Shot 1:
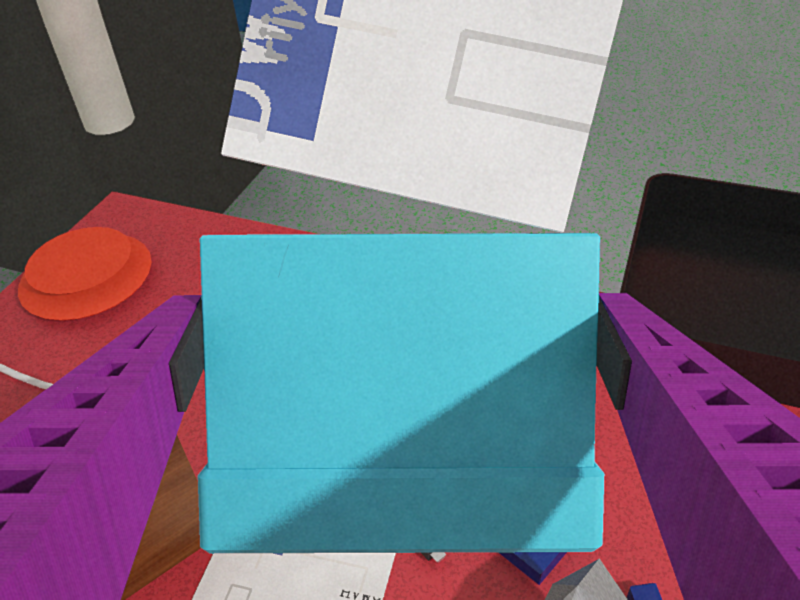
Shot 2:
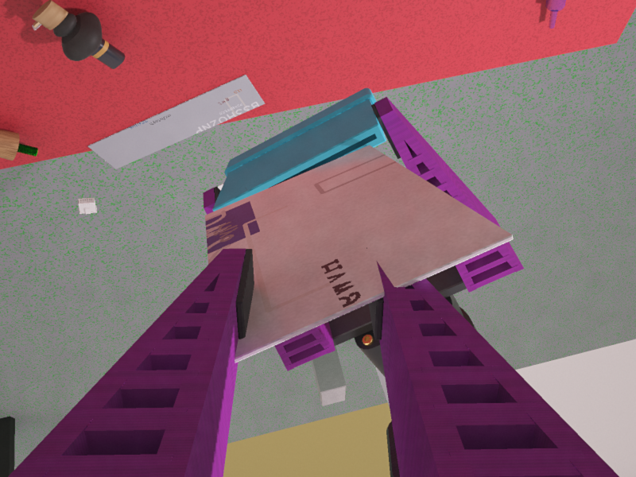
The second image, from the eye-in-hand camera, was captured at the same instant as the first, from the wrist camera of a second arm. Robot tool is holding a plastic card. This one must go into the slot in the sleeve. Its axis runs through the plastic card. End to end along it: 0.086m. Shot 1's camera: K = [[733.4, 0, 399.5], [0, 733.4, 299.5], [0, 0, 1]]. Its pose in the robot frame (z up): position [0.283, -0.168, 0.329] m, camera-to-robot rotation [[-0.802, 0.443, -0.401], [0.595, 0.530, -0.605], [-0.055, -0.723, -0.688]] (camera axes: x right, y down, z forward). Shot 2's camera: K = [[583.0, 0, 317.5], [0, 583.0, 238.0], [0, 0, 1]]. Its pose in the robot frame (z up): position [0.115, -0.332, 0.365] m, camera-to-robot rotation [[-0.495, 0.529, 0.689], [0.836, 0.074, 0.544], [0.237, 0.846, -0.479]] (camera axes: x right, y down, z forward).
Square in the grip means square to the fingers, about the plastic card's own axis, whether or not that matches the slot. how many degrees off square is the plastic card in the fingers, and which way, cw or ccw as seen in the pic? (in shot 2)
20.7° ccw
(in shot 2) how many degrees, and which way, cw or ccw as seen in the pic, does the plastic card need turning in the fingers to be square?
20.7° cw
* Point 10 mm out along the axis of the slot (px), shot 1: [399, 167]
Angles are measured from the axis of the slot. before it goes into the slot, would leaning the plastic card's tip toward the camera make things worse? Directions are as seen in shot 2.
no
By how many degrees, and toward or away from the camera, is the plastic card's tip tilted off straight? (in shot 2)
7.8 degrees, away from the camera.
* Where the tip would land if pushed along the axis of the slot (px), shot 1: [388, 234]
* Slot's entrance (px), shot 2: [296, 176]
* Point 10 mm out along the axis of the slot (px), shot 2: [295, 187]
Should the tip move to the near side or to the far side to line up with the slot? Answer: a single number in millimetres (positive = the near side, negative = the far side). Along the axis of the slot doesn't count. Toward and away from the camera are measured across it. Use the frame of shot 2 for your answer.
-0.4
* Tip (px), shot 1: [388, 193]
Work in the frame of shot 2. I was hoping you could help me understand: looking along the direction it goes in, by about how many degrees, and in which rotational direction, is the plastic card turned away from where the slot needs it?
7.9° clockwise
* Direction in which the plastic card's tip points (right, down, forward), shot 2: [-0.20, -0.32, 0.92]
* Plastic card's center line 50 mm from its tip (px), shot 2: [322, 233]
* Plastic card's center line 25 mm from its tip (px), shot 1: [425, 27]
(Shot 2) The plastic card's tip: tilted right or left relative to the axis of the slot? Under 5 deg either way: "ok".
Left
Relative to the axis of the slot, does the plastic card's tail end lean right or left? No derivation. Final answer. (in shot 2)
Right
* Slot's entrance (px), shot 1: [399, 234]
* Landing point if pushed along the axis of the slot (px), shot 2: [289, 174]
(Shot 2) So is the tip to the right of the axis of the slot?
No
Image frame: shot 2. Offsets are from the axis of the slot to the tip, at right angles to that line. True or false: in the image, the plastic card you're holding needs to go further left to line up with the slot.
False
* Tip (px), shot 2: [288, 181]
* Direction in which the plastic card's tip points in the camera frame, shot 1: [-0.22, 0.97, 0.11]
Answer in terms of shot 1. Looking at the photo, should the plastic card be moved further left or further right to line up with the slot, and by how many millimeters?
Further right, 1.7 mm
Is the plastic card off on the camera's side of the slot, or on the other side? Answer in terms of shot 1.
the other side
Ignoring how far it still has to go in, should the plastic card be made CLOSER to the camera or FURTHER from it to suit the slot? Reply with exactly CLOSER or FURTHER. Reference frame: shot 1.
CLOSER
